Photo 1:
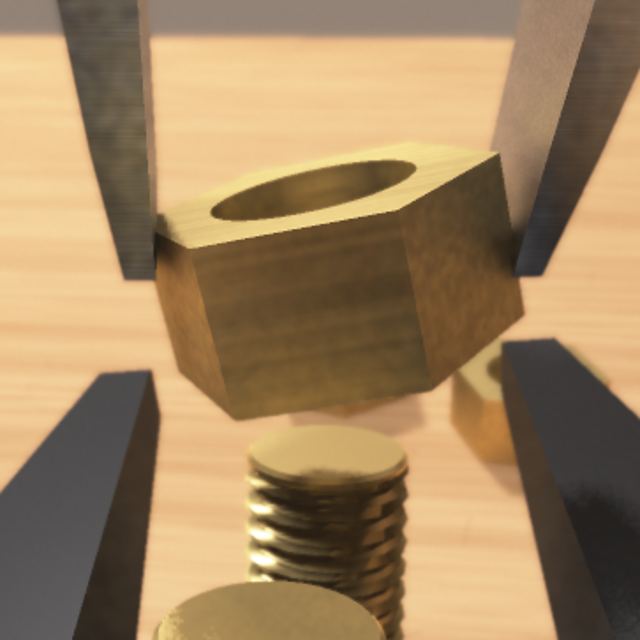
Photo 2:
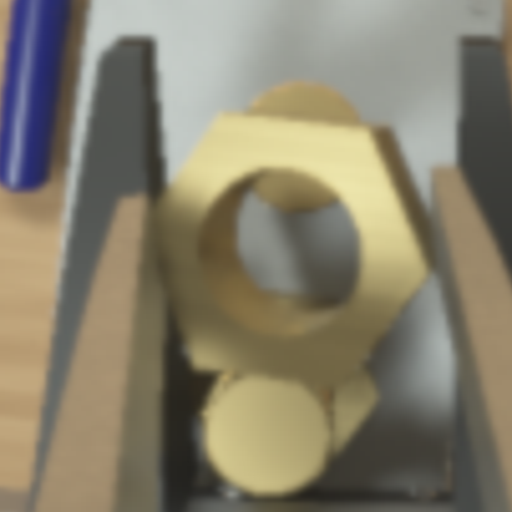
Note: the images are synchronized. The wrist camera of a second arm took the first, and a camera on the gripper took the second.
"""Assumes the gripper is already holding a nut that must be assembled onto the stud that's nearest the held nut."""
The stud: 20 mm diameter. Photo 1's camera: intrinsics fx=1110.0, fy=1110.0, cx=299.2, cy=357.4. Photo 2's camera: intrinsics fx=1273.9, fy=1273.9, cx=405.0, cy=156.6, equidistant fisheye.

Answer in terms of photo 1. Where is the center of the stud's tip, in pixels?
(327,449)

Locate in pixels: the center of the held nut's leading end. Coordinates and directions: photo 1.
(347,346)

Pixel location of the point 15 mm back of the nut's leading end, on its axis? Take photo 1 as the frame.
(316,208)

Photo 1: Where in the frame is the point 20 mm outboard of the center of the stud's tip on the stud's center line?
(329,284)

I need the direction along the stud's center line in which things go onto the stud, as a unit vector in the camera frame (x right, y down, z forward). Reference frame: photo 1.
[-0.01, 0.96, 0.27]

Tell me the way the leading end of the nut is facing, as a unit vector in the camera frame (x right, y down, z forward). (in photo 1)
[0.22, 0.92, 0.33]

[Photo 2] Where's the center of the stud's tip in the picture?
(300,147)

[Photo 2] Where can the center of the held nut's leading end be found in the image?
(311,235)

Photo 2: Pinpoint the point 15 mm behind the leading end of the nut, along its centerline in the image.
(283,249)

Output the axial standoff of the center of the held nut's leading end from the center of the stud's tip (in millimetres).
16.0 mm

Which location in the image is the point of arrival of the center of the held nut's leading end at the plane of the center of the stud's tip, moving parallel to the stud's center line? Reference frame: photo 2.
(312,230)

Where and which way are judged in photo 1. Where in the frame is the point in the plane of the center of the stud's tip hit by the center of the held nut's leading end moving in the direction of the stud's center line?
(344,489)

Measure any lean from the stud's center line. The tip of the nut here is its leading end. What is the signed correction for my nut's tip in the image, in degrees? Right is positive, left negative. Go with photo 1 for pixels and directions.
-13°

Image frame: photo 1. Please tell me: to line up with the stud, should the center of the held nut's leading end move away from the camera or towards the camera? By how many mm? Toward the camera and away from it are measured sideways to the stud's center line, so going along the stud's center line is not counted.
away, 12.1 mm

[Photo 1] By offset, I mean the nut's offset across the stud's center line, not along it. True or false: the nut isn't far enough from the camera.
True

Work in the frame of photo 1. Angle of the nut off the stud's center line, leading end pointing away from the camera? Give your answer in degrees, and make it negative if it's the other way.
5

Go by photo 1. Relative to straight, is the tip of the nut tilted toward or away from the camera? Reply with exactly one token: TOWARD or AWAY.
AWAY

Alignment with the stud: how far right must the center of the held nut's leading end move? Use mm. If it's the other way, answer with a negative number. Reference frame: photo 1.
-2.0

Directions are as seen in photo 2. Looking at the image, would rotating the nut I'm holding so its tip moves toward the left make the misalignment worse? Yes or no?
No
